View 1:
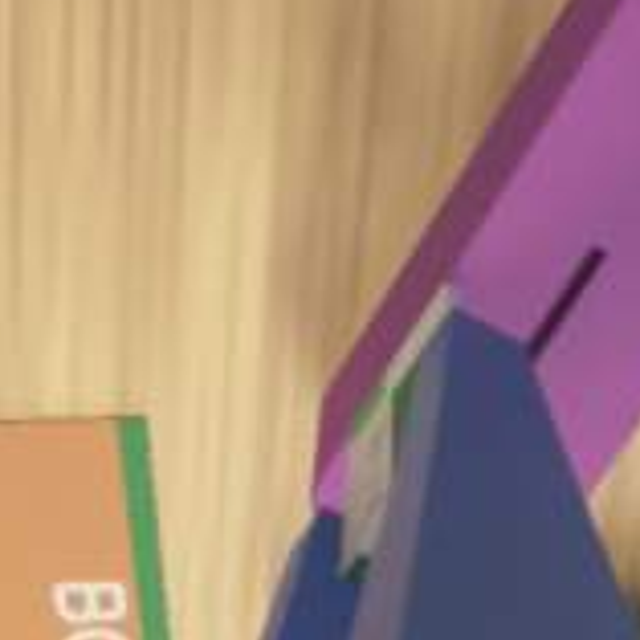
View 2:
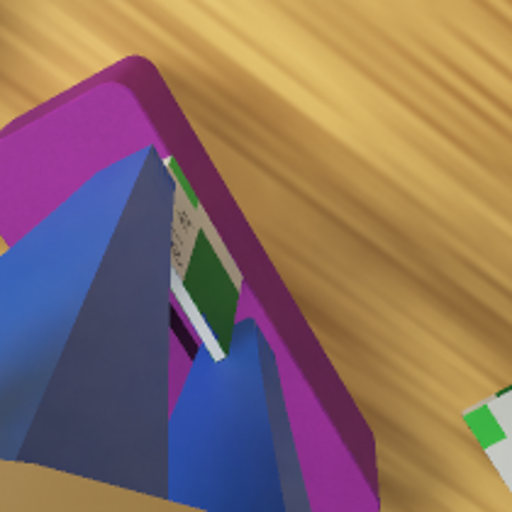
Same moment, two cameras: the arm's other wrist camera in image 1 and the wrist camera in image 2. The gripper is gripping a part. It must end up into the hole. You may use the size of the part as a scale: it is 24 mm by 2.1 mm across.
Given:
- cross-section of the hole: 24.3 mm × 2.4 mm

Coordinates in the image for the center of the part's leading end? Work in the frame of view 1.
[404, 358]
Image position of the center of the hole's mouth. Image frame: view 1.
[550, 324]
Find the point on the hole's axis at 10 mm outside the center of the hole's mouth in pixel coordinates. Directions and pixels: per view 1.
[557, 364]
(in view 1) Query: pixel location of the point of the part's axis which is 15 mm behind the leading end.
[404, 419]
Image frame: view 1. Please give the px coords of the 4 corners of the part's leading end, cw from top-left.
[445, 280], [460, 288], [364, 432], [350, 425]
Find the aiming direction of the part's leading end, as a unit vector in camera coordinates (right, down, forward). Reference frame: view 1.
[-0.01, -0.35, 0.94]
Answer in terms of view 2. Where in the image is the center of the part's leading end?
[202, 218]
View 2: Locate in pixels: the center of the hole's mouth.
[172, 317]
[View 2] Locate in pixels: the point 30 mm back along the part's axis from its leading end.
[182, 286]
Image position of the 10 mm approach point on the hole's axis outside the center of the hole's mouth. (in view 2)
[164, 342]
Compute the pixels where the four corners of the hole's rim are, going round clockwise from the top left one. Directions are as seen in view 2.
[129, 262], [141, 256], [213, 370], [201, 376]
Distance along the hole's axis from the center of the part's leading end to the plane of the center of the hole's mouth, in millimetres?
0 mm
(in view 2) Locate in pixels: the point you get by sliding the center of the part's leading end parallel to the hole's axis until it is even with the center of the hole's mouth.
[203, 218]
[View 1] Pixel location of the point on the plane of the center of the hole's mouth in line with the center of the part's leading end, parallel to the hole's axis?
[404, 357]
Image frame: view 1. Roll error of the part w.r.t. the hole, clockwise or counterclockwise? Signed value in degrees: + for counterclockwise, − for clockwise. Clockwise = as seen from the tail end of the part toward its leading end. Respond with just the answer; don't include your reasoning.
-1
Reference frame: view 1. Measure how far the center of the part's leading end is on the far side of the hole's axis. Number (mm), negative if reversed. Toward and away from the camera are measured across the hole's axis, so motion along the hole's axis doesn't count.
3
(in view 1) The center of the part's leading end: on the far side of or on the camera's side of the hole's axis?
far side
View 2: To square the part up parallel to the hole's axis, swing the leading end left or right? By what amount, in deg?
0°
